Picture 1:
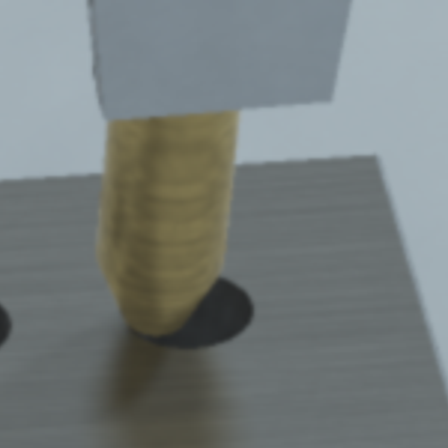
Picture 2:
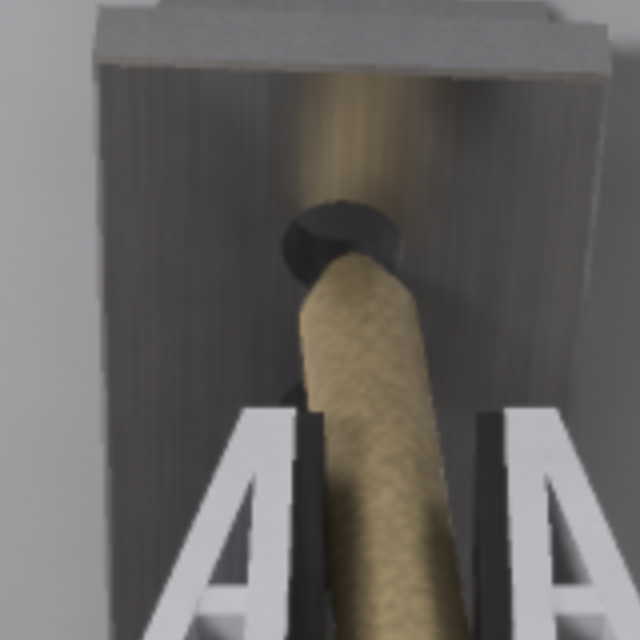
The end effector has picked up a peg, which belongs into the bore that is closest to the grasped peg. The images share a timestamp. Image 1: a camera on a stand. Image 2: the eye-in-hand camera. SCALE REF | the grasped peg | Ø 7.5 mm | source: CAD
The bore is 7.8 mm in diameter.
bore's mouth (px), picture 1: [188, 309]
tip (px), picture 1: [153, 314]
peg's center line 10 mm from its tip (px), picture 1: [167, 180]
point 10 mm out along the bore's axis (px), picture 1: [187, 168]
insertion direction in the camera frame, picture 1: [0.02, 0.85, 0.53]
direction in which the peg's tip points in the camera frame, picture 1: [-0.07, 0.80, 0.59]
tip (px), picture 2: [353, 278]
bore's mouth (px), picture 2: [343, 249]
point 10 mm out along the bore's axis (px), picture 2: [340, 351]
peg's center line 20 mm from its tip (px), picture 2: [379, 473]
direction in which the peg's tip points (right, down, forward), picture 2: [-0.09, -0.61, 0.79]
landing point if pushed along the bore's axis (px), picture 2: [353, 275]
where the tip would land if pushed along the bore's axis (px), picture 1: [153, 319]
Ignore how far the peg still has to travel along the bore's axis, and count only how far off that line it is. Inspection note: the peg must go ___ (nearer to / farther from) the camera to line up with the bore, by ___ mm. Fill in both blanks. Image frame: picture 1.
Farther from, 0.9 mm
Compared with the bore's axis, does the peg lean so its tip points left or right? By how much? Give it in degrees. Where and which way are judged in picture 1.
5.0° left
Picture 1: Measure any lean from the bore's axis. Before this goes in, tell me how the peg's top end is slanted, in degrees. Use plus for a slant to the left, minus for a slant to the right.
-5.0°
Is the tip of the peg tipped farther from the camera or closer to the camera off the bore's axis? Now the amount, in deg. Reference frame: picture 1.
4.5° farther
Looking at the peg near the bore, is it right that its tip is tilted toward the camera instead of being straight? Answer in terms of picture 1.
No
